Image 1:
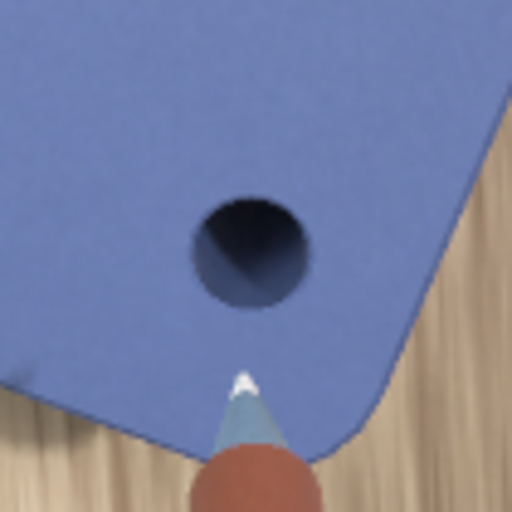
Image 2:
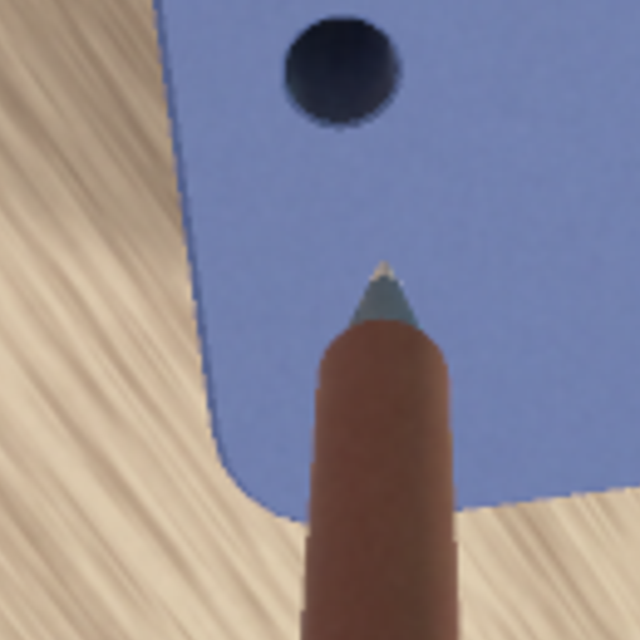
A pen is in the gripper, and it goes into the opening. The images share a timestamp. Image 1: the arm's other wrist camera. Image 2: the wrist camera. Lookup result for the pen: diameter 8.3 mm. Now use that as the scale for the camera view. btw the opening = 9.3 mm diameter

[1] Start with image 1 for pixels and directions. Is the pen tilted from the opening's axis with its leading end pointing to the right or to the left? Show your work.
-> Leading end at (243, 379)
10 mm back along its center line: (249, 439)
If it were straight, that would be at (240, 424)
The difference has a component of 9.3 px to the right
At about 15.46 px/mm, that's 9.3 / 15.46 = 0.6 mm
Its rear end leans asin(0.6 / 10) = 3° that way, so its leading end points to the left
So: left

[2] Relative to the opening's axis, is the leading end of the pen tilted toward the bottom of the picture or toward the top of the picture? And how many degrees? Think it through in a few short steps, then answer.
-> Leading end at (243, 379)
10 mm back along its center line: (249, 439)
If it were straight, that would be at (240, 424)
The difference has a component of 15.1 px toward the bottom of the picture
At about 14.62 px/mm, that's 15.1 / 14.62 = 1.0 mm
Its rear end leans asin(1.0 / 10) = 6° that way, so its leading end points toward the top of the picture
So: up, 6°

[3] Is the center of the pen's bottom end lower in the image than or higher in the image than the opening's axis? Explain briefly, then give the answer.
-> Leading end at (243, 379), opening at (250, 256)
Gap along the axis ≈ 35.6 mm
Pushed straight in, it lands at (253, 247)
Its miss has a component of 9.0 px toward the top of the picture
Scale that way ≈ 12.1 px/mm
Offset = 9.0 / 12.1 = 0.7 mm
So: higher
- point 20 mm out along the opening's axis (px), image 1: (245, 325)
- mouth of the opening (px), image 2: (341, 71)
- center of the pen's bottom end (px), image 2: (384, 266)
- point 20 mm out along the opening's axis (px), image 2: (363, 168)
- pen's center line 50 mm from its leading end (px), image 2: (380, 612)
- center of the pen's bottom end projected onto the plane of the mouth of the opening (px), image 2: (343, 80)
